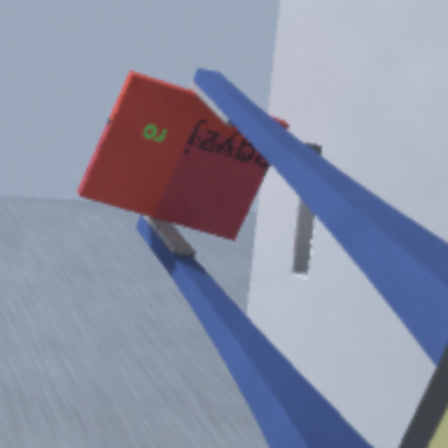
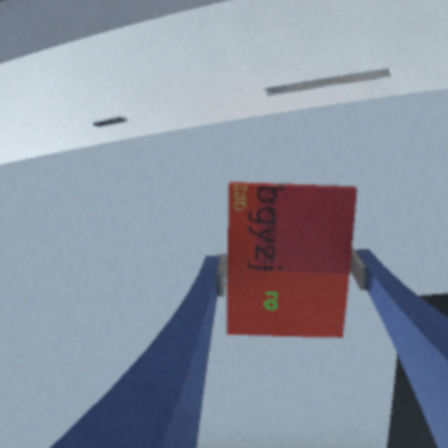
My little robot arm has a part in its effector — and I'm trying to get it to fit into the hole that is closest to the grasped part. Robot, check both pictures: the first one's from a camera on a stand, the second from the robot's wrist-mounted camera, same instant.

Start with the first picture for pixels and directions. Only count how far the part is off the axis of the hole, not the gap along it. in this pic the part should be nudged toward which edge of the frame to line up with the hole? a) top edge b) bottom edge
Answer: b

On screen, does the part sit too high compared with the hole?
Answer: Yes

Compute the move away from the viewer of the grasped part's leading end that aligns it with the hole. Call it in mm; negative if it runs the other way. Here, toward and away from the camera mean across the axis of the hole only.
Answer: 4

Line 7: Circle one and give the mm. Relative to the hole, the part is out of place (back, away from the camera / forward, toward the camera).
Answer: Forward, toward the camera, 4 mm

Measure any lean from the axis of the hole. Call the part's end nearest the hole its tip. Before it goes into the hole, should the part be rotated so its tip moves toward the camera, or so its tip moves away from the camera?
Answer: It should be rotated so its tip moves away from the camera.

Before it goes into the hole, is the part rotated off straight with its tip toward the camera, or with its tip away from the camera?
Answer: It's rotated with its tip toward the camera.

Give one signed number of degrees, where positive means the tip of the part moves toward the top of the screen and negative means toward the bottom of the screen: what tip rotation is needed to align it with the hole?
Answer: 21.0

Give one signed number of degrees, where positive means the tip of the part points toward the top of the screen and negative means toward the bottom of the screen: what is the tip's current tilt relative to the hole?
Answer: -21.0

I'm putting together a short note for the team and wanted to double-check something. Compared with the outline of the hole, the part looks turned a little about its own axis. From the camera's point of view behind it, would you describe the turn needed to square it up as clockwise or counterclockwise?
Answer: Counterclockwise

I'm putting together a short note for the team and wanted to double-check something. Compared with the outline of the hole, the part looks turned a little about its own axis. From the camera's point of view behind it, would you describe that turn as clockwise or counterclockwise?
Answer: Clockwise
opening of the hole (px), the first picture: [306, 210]
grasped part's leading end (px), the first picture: [260, 181]
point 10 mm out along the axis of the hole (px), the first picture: [278, 214]
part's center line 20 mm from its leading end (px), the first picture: [164, 152]
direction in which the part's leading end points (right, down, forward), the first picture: [0.88, 0.24, 0.41]
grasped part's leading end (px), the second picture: [293, 185]
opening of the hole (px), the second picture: [327, 82]
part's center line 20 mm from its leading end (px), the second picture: [287, 282]
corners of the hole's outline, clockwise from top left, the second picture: [263, 88], [389, 68], [391, 76], [269, 95]
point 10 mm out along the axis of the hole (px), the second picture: [330, 129]
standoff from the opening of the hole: 21 mm
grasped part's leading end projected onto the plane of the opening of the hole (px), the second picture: [288, 83]
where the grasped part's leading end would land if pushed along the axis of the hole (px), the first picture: [321, 174]

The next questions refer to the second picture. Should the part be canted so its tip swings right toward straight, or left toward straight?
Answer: Left

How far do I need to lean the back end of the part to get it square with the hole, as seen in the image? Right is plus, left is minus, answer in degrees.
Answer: 6.1°
